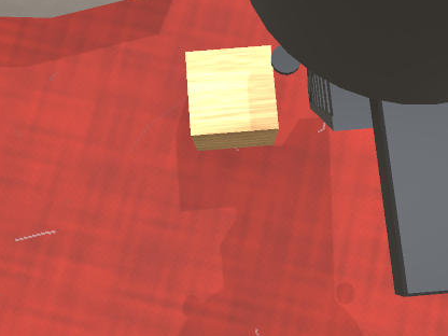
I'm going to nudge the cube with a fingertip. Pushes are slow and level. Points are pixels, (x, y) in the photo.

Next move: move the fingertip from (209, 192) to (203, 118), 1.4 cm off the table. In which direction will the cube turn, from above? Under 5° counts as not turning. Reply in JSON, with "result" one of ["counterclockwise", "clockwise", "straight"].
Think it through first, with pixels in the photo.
In the photo, it goes mostly up.
The center of mass is at (232, 101).
The push's line passes left of the center of mass.
Pushing up, left of the center of mass, turns it clockwise.
Answer: {"result": "clockwise"}
